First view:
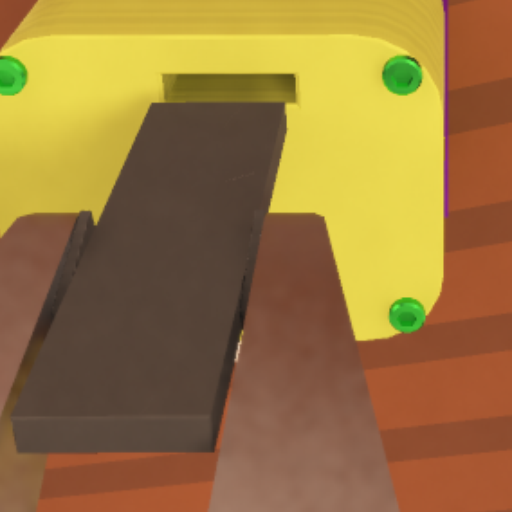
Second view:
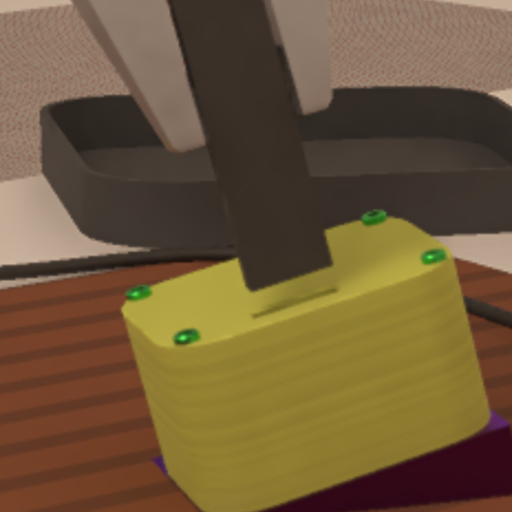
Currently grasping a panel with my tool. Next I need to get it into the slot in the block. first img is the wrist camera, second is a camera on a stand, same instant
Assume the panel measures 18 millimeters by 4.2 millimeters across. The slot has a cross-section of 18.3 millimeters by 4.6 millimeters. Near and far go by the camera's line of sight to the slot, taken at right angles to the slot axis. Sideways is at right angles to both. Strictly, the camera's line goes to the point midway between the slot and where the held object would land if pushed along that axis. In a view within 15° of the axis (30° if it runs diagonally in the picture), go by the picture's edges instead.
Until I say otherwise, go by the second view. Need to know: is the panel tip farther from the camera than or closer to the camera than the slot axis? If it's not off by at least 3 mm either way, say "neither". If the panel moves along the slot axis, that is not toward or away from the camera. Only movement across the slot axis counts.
neither
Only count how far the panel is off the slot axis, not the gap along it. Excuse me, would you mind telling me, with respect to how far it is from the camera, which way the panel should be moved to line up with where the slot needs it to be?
Nearer the camera
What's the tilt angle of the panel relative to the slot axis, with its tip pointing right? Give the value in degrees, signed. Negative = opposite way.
1
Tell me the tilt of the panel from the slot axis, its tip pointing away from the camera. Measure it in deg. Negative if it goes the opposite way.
1
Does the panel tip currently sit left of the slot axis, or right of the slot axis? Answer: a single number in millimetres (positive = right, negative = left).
0.3
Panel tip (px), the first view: [219, 115]
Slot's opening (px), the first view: [228, 90]
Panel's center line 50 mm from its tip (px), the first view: [147, 333]
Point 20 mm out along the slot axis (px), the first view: [204, 159]
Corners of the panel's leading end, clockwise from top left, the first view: [151, 101], [285, 100], [287, 129], [154, 130]
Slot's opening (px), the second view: [294, 301]
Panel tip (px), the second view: [290, 277]
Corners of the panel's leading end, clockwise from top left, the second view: [246, 288], [327, 261], [333, 265], [251, 293]
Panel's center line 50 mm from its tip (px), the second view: [227, 46]
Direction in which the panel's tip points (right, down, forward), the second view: [0.20, 0.92, 0.34]
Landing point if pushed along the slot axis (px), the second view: [295, 298]
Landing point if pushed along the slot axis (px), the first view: [225, 100]
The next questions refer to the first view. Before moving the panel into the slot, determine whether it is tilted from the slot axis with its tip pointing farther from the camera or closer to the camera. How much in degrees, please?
Farther, 1°
